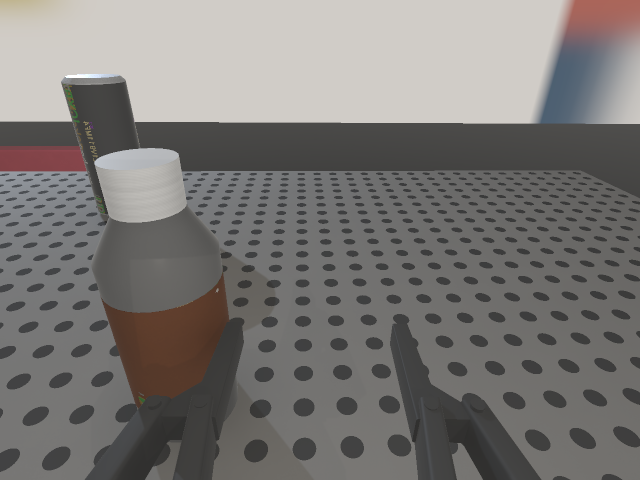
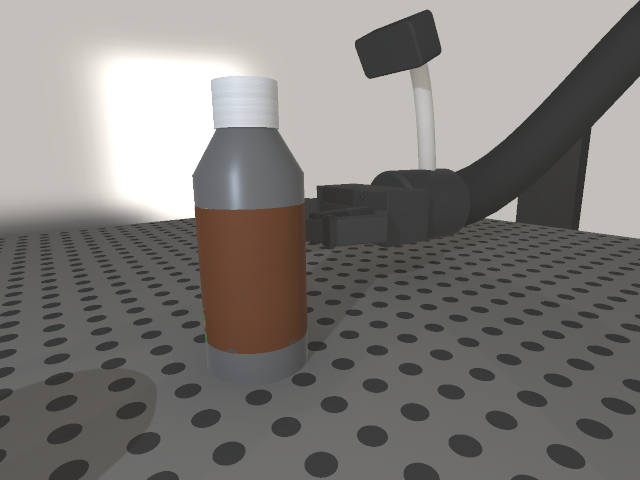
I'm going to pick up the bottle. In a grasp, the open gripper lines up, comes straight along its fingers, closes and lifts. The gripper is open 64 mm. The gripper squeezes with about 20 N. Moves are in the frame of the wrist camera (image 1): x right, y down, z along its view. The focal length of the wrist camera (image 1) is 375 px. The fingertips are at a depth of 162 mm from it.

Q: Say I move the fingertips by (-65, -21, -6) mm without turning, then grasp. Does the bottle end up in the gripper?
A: Yes.

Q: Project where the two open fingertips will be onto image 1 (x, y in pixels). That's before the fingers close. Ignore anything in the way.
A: (83, 285) and (237, 287)

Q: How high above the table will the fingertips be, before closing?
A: 75 mm

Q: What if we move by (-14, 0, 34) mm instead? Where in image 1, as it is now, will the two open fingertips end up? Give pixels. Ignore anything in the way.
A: (230, 316) and (352, 318)

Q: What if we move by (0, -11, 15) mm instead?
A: (249, 301) and (385, 303)

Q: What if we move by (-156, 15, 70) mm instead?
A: (13, 328) and (117, 329)

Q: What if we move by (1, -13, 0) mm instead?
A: (245, 302) and (393, 304)

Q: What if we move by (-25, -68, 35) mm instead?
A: (208, 186) and (330, 188)

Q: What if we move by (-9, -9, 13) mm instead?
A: (228, 306) and (365, 307)

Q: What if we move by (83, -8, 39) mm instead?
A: (412, 300) and (531, 301)

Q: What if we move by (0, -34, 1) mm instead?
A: (243, 252) and (390, 254)
